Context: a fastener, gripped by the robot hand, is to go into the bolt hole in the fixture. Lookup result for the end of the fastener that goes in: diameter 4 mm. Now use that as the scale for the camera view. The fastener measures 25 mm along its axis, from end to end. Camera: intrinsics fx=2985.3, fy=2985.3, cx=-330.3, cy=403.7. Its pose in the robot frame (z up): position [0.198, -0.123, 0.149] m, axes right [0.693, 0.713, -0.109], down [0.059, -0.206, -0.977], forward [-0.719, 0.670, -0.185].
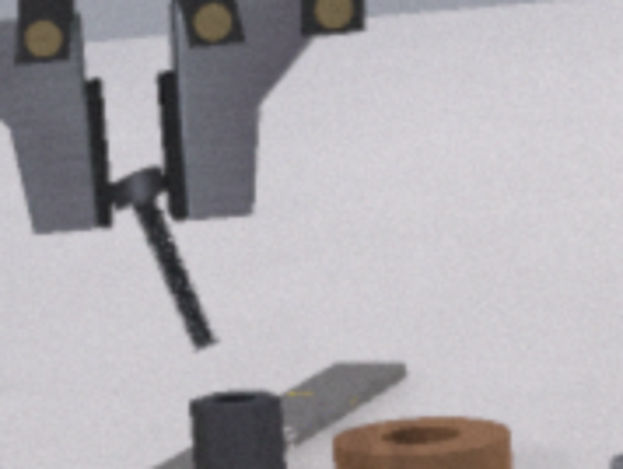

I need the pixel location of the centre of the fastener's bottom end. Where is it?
(206,347)
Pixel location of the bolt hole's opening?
(234,398)
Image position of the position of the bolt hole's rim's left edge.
(213,400)
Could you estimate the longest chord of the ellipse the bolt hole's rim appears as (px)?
42 px
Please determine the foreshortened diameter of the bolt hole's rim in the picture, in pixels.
8 px
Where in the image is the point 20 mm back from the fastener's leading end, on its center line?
(147,208)
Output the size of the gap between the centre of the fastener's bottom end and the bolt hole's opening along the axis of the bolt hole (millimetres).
7.2 mm
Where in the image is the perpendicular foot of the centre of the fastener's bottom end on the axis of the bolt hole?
(230,345)
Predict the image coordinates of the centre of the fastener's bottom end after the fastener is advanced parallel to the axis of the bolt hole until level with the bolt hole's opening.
(210,401)
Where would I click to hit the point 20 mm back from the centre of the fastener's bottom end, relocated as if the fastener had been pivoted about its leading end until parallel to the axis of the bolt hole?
(195,197)
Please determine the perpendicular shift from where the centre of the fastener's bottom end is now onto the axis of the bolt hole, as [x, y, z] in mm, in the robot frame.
[2.2, 2.3, 0.0]
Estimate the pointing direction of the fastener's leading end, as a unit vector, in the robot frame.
[0.38, 0.03, -0.93]
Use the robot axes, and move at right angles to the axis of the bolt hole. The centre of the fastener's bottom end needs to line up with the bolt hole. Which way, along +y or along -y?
+y
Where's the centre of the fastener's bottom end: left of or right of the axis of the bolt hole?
Left
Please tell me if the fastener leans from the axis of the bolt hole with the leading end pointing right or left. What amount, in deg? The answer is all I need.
Right, 19°
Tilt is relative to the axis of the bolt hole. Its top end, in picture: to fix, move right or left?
right
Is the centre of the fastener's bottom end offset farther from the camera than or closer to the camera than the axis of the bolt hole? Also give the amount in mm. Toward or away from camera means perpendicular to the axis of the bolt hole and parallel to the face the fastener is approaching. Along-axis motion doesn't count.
Can't tell exactly from this view: probably between 4.0 mm closer and 6.0 mm farther. I'd look again from closer, or from another side.
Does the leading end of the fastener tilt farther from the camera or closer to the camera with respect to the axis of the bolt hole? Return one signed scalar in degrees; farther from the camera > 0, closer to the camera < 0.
-12
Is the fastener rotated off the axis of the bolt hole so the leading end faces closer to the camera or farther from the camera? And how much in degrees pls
Closer, 12°
